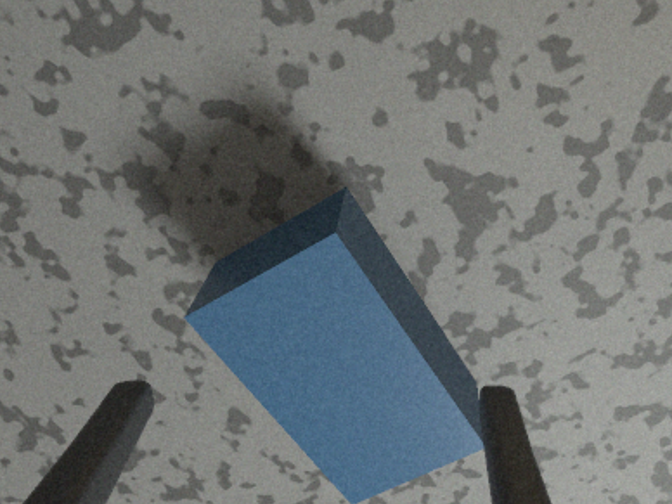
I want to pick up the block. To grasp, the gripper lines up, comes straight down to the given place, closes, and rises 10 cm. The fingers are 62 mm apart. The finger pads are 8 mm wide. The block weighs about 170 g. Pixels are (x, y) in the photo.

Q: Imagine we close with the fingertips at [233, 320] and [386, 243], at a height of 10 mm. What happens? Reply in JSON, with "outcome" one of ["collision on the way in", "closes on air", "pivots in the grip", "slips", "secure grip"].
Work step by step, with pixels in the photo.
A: Way in: clear.
The fingers overlap it by 28 mm from their tips.
Width at the pads: 54 mm
Once gripped, the pads press on it head-on.
Weight: about 170 g
Center of mass: [349, 354], 27 mm horizontally from the middle of where it's gripped
The pads can hold that.
Answer: {"outcome": "secure grip"}
